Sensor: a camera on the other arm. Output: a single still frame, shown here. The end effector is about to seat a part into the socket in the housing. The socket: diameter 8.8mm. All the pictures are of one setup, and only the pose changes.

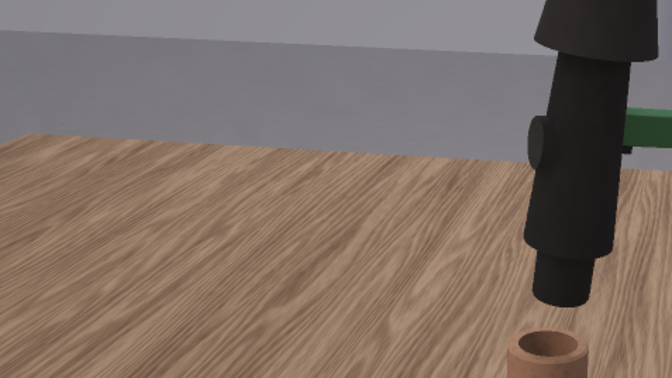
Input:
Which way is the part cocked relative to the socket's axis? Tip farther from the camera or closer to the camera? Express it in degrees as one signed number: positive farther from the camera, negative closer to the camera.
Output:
2
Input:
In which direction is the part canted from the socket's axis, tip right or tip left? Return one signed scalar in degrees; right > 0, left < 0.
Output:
-5
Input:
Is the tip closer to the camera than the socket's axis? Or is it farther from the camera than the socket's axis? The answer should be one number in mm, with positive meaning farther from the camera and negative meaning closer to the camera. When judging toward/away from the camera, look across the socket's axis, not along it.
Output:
-0.2

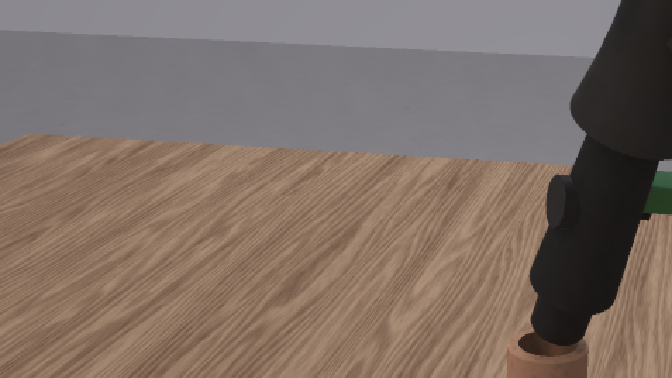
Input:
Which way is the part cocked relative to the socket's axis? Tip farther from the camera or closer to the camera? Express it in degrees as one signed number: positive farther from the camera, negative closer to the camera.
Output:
18
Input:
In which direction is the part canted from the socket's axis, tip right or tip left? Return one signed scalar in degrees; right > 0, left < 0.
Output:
-13
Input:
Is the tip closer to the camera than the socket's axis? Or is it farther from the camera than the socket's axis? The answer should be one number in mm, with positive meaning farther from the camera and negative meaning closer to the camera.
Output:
0.6

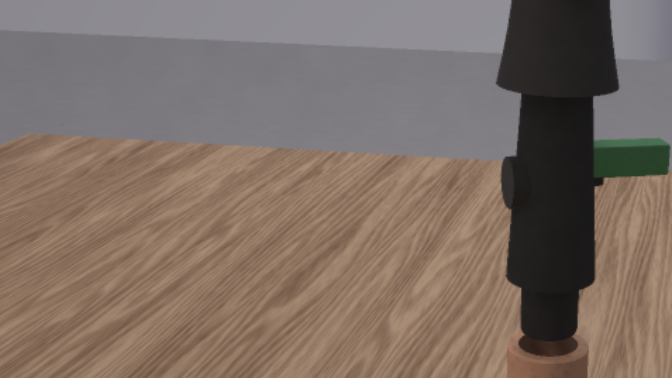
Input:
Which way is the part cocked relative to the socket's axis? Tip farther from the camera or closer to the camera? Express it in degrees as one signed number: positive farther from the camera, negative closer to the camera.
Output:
0
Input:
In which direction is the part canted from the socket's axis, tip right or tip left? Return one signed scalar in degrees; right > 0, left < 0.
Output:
0
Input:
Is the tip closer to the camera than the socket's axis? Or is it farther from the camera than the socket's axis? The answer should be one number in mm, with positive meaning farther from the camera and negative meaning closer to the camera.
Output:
0.0

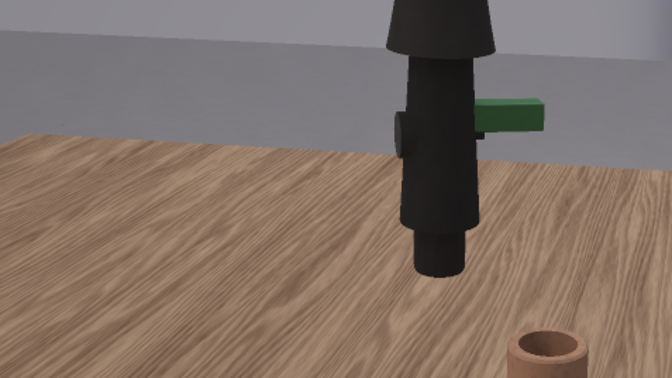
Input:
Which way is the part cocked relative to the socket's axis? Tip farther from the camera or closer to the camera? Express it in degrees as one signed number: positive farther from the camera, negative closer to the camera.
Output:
1
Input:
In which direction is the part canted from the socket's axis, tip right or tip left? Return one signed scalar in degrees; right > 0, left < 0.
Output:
-1
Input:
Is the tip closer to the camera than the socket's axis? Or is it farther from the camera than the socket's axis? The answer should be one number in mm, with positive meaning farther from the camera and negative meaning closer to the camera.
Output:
21.9

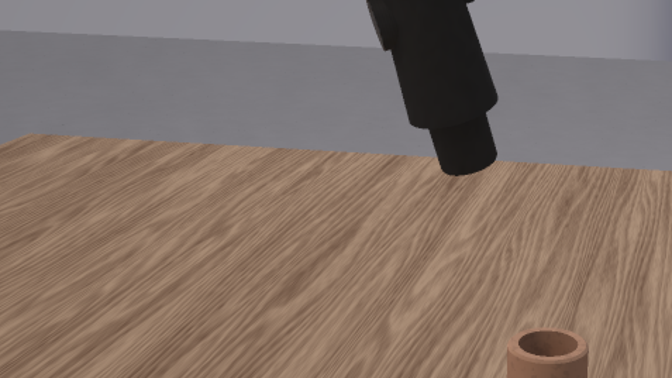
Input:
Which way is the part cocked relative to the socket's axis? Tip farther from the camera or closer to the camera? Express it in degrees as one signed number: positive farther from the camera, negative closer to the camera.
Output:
9
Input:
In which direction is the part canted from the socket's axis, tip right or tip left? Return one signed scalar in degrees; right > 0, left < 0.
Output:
15
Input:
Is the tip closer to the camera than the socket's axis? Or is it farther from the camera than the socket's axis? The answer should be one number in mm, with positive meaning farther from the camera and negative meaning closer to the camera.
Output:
6.5

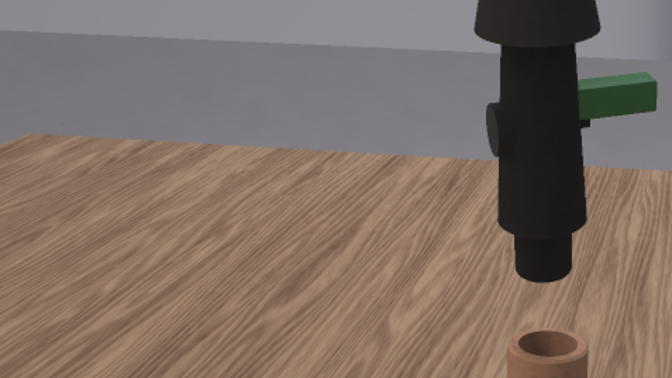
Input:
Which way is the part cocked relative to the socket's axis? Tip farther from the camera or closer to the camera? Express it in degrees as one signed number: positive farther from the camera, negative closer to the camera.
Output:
9
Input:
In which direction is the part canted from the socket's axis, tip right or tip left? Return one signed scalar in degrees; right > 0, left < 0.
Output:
3
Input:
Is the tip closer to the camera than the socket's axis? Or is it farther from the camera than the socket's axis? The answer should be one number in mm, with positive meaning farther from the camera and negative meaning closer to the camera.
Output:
4.0

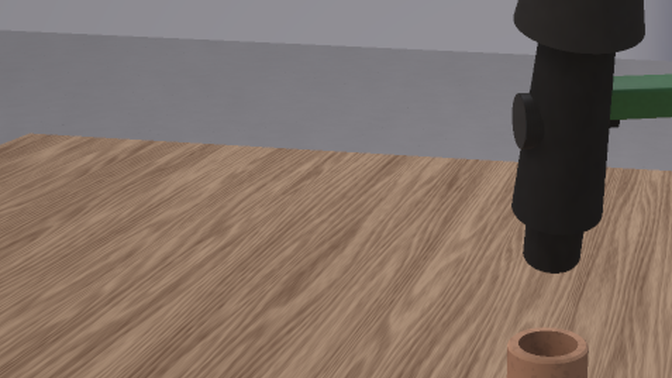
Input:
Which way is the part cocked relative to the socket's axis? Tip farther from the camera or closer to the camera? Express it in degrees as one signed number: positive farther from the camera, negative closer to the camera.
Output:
16
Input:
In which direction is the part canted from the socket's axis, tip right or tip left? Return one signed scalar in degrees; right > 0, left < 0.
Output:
-4
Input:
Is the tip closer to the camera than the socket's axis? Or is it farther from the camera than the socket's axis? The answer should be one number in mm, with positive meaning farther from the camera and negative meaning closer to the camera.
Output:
2.7
